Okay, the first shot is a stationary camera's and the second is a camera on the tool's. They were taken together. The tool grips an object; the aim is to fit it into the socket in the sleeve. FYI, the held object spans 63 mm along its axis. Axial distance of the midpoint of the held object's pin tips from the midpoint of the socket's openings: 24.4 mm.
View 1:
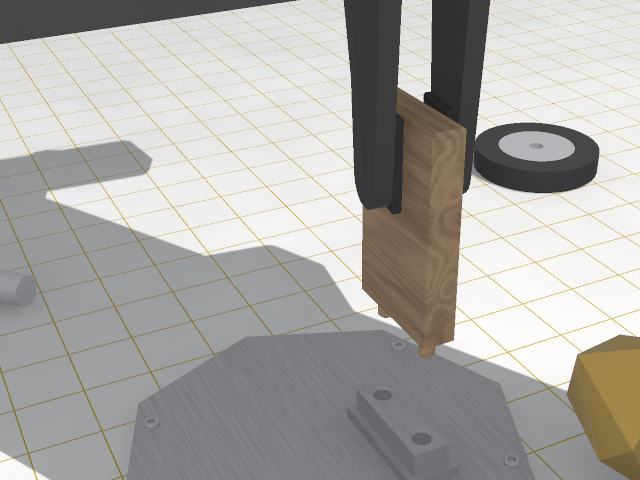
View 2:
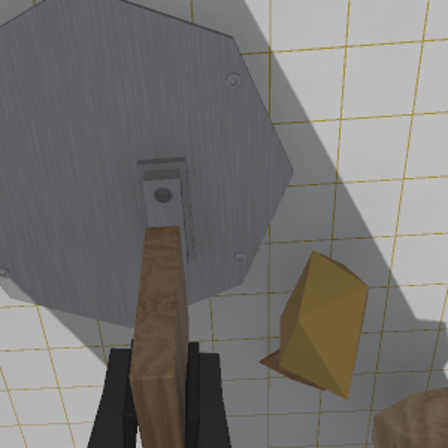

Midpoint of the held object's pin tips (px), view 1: x=405, y=334
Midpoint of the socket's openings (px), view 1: x=401, y=414
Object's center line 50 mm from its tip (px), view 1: x=410, y=158
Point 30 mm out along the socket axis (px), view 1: x=404, y=322
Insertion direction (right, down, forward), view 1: [0.02, 0.87, 0.48]
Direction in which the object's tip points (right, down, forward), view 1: [0.02, 0.87, 0.48]
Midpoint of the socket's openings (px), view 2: x=166, y=226
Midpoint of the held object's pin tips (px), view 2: x=169, y=263
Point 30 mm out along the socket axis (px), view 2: x=162, y=282
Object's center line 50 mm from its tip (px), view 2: x=162, y=389
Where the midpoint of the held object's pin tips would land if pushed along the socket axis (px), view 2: x=171, y=219
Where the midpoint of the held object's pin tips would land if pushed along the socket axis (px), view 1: x=403, y=408

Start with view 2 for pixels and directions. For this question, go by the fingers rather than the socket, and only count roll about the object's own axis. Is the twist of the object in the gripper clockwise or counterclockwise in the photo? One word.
counterclockwise

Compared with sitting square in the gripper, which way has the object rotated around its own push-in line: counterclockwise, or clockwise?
It has rotated counterclockwise, by 8 degrees.

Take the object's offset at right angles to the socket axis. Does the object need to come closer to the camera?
No.

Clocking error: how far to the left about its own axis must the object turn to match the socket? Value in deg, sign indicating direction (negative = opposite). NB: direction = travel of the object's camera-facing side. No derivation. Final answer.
0

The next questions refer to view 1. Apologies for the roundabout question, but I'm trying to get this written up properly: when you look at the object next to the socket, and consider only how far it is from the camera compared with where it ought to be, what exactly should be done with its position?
Move it closer to the camera

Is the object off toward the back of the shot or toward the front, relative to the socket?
Toward the back
